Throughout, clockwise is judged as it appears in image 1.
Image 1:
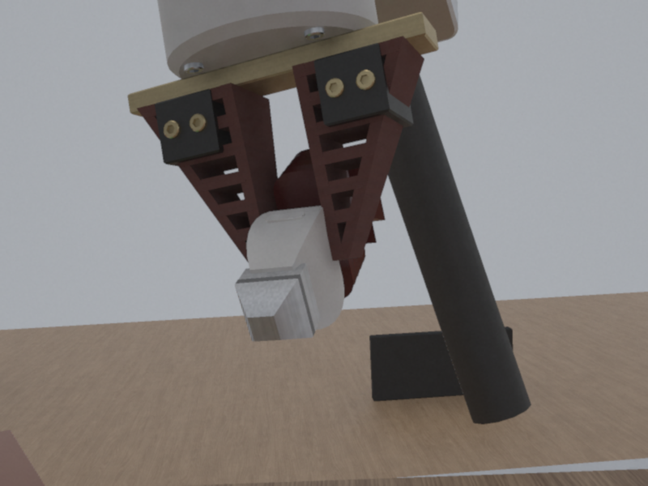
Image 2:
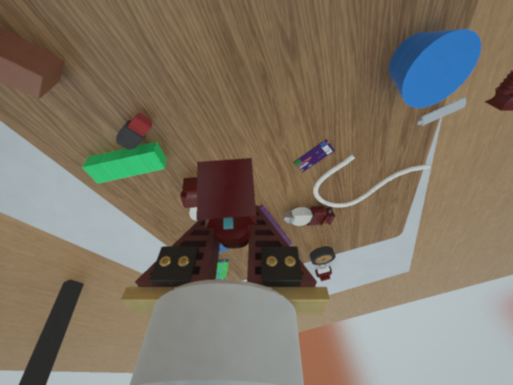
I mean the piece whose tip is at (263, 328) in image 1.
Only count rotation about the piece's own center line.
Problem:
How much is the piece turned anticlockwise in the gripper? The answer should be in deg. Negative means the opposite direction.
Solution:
-4.8

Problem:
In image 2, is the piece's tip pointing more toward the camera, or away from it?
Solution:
Away

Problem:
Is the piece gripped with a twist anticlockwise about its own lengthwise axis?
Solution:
No
